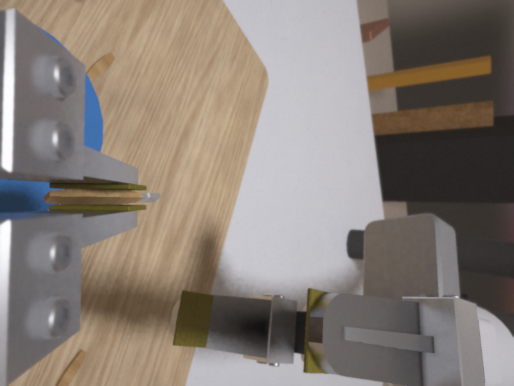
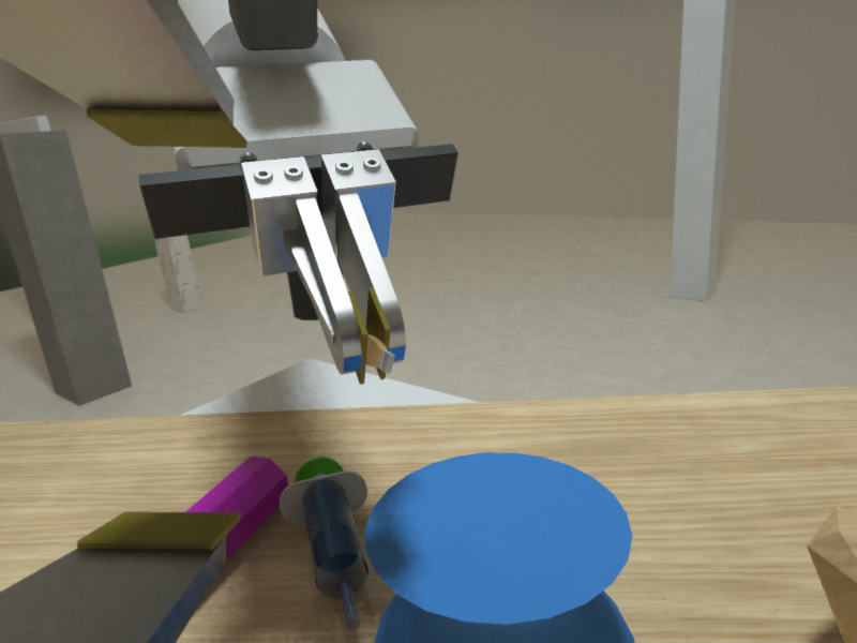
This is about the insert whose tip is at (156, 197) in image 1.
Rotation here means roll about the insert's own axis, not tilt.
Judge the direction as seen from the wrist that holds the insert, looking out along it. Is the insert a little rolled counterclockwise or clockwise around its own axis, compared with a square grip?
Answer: counterclockwise
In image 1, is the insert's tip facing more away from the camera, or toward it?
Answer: away
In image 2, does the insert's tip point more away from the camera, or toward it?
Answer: toward
